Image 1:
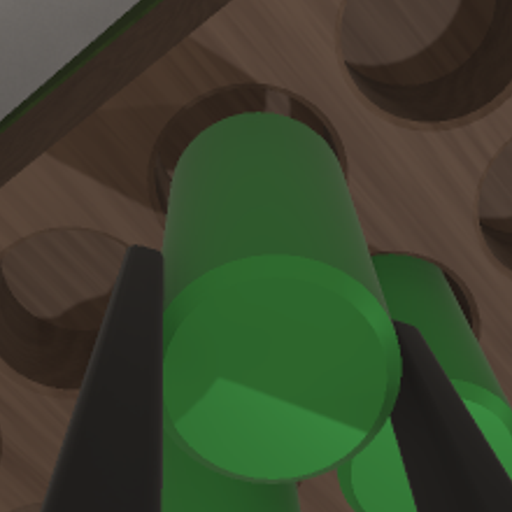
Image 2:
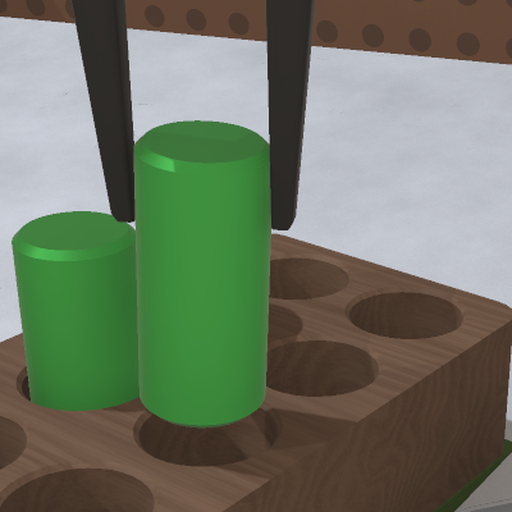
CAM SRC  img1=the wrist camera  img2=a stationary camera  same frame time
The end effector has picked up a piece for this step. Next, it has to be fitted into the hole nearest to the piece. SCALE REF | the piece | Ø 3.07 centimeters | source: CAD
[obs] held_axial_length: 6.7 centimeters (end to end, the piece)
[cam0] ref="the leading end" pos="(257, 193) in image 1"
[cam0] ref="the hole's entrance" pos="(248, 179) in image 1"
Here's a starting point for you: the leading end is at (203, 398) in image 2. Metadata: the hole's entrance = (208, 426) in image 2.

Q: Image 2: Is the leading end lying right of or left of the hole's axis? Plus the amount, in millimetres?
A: 1.0 mm left

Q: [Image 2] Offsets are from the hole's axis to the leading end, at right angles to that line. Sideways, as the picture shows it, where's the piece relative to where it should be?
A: Too far left

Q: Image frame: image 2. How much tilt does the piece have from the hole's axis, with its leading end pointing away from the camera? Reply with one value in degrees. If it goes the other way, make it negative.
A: +3

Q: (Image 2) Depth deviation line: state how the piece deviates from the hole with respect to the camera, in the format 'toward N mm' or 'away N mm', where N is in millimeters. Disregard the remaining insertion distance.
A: toward 1.0 mm

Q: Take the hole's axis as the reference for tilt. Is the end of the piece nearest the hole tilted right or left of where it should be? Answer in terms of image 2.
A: left

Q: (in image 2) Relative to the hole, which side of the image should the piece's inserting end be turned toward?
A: Right

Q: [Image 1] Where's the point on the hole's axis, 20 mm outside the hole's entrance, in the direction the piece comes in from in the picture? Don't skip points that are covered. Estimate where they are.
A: (255, 223)

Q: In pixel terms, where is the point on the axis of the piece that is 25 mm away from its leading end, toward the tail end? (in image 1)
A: (262, 246)

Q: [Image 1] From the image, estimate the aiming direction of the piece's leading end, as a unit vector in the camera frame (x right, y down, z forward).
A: [-0.01, -0.29, 0.96]

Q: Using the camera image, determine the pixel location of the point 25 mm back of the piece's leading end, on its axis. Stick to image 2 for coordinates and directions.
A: (203, 308)

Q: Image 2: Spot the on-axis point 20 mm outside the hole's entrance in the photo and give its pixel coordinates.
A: (205, 356)

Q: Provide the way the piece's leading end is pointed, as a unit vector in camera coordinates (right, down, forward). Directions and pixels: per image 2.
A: [-0.09, 0.87, 0.49]

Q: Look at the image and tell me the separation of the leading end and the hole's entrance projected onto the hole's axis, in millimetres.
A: 8.8

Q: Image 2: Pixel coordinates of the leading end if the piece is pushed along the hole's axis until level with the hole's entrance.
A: (204, 429)

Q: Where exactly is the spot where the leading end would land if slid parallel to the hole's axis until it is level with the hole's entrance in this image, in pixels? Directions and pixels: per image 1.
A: (254, 175)
